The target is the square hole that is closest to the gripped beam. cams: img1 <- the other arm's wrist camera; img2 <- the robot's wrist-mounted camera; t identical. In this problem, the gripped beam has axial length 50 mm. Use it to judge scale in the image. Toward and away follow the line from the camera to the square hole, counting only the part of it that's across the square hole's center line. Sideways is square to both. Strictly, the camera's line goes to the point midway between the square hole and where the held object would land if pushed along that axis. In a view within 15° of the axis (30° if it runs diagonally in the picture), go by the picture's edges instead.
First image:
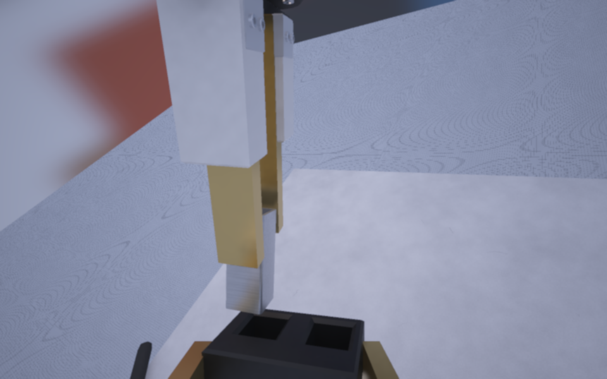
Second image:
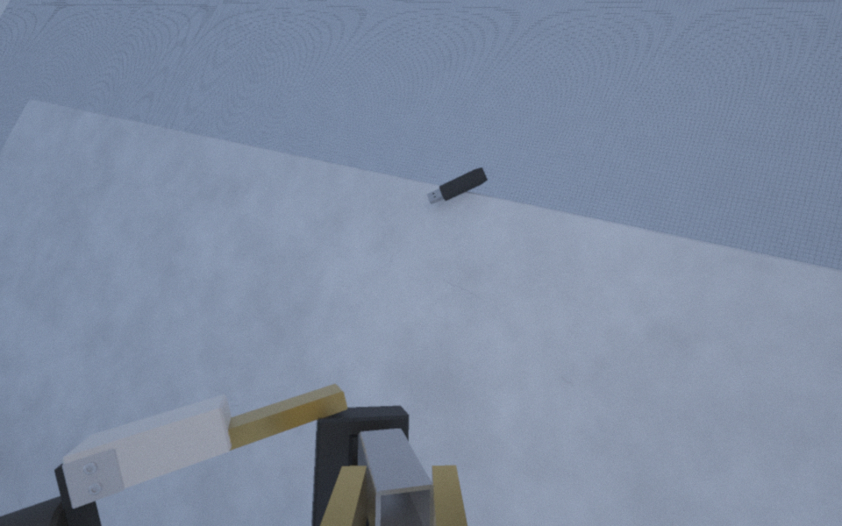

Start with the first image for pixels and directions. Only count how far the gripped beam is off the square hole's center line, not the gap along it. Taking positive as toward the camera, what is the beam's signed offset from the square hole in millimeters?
-4 mm

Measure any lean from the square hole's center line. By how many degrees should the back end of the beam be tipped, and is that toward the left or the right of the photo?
3.8°, toward the left.

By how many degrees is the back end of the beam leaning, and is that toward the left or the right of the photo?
3.8°, toward the right.

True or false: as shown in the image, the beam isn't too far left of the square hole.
False

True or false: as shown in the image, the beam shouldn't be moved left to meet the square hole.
True

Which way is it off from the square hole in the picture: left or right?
Left
